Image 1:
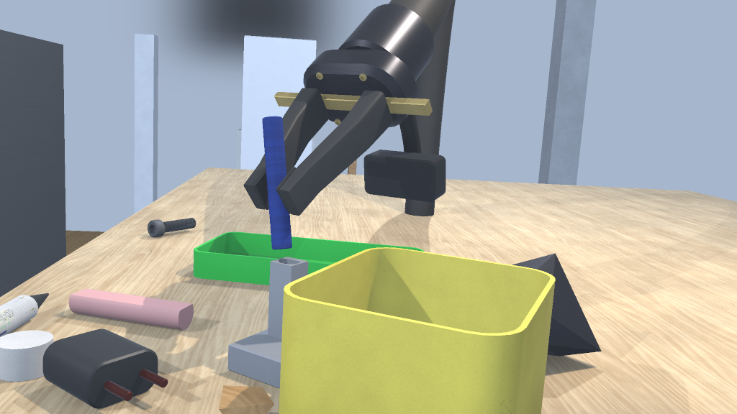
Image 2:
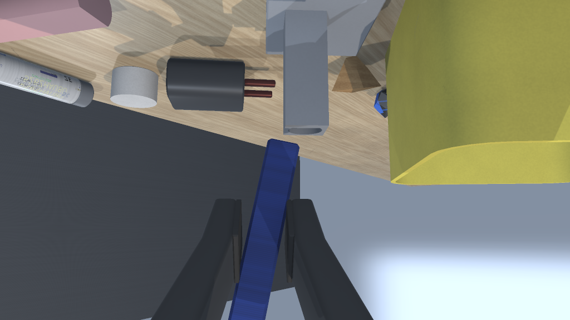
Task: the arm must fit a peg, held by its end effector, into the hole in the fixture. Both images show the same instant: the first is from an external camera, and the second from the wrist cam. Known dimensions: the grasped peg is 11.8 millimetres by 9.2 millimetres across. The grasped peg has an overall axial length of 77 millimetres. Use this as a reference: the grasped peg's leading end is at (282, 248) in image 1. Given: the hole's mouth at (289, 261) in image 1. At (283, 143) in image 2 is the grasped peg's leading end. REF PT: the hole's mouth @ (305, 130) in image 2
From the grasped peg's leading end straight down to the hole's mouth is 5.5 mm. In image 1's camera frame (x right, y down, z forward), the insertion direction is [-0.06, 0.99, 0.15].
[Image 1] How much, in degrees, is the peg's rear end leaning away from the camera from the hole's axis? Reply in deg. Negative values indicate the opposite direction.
10

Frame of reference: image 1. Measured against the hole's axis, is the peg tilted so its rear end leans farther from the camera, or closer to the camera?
Farther

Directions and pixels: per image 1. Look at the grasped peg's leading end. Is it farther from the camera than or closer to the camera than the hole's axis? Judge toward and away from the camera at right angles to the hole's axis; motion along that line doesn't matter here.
Farther

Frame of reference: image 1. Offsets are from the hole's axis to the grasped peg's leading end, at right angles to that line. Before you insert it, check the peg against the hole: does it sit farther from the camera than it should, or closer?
Farther

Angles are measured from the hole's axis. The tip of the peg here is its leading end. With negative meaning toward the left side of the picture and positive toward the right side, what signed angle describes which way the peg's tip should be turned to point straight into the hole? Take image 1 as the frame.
-7°

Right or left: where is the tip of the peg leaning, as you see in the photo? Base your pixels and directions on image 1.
right
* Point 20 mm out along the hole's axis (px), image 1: (290, 227)
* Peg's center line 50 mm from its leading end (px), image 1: (275, 163)
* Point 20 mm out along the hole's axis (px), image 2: (305, 184)
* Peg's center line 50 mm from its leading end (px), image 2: (253, 285)
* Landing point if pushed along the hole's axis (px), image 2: (283, 128)
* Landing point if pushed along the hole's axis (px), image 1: (281, 257)

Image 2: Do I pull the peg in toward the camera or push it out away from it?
Push it out away from the camera, 3.5 mm.

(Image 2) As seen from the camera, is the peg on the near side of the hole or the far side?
near

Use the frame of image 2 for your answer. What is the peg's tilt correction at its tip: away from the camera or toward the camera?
The tip needs 5° toward the camera.

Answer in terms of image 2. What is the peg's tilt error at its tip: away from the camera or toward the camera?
The tip is off by 5° away from the camera.
